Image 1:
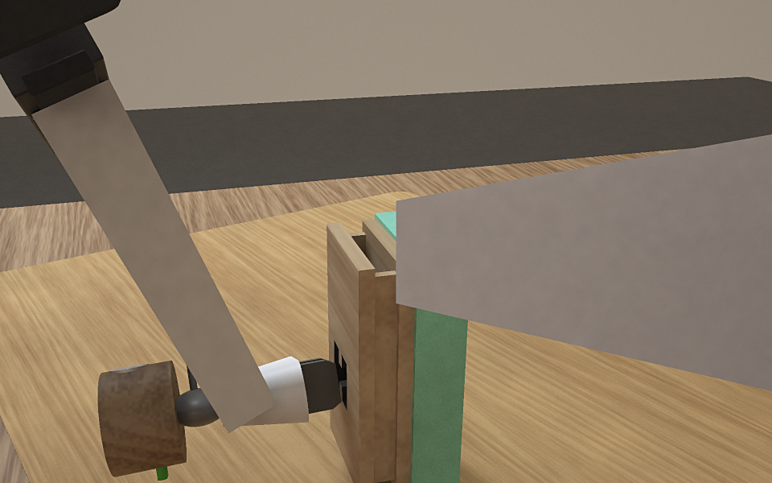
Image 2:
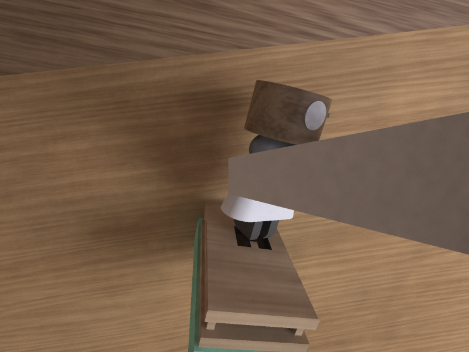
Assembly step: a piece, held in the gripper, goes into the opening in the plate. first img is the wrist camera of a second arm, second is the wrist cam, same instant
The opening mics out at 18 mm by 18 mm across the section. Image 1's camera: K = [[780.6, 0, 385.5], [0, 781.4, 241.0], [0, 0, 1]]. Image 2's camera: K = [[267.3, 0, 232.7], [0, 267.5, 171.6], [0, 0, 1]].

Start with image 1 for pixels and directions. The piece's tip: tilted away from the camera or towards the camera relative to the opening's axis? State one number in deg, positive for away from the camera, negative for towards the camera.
-4
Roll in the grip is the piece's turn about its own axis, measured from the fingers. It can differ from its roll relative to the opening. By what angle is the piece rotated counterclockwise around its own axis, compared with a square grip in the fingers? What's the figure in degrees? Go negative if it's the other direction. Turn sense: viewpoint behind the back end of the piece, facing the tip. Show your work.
Across its tip, its midline runs from (332, 362) to (338, 399)
Square in the fingers, that would run from (332, 362) to (338, 399)
So it's rolled about 0°
Answer: 0
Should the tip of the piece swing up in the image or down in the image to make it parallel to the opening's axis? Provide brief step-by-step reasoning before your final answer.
Tip at (335, 380)
50 mm back along its center line: (187, 409)
If it were straight, that would be at (186, 403)
The difference has a component of 6.3 px down in the image
At about 3.1 px/mm, that's 6.3 / 3.1 = 2.0 mm
Its back end leans asin(2.0 / 50) = 2° that way, so its tip points up in the image
Answer: Down
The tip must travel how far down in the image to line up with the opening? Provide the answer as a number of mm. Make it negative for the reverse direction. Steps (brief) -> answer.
Tip at (335, 380), opening at (340, 374)
Gap along the axis ≈ 1.7 mm
Pushed straight in, it lands at (340, 380)
Its miss has a component of 5.3 px down in the image
Scale that way ≈ 2.95 px/mm
Offset = 5.3 / 2.95 = 1.8 mm
Answer: -1.8
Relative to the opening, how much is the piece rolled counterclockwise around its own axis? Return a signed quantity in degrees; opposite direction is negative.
26
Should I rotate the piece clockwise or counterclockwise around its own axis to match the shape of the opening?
Clockwise
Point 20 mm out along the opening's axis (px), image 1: (282, 383)
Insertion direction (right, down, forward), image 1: [0.96, -0.10, 0.28]
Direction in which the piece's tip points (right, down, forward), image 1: [0.96, -0.15, 0.22]
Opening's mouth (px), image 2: (252, 237)
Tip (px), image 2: (252, 232)
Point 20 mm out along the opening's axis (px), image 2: (261, 204)
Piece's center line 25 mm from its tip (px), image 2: (265, 189)
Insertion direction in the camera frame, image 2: [-0.22, 0.92, 0.33]
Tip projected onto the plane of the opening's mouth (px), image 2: (251, 235)
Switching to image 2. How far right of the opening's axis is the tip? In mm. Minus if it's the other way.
-0.6
